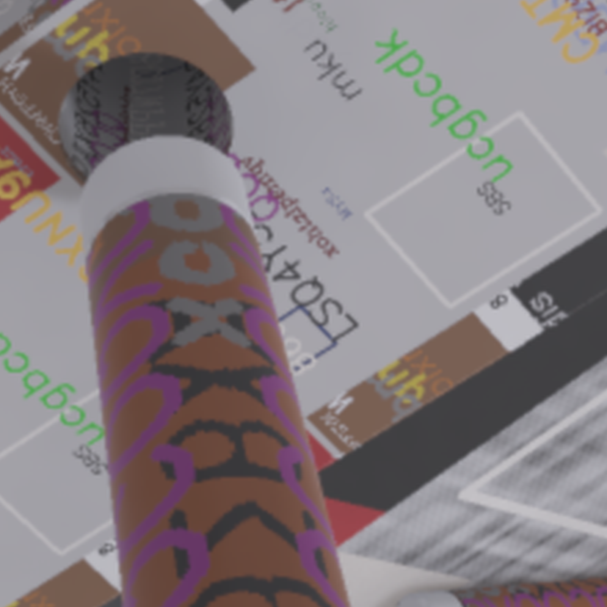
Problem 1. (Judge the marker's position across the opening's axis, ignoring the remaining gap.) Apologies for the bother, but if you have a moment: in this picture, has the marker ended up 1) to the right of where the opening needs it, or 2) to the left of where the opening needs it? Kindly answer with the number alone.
1
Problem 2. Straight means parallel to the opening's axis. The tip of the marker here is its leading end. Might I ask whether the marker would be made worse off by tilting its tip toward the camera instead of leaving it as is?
Yes
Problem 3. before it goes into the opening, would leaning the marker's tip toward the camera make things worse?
yes
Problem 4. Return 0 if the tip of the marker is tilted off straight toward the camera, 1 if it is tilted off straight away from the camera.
0
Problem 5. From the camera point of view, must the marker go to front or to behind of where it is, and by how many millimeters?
To front, 3.4 mm
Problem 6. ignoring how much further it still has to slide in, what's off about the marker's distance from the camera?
it's too far
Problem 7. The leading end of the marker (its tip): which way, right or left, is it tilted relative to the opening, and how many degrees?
Left, 5°
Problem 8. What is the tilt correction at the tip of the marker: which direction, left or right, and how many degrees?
Right, 5°
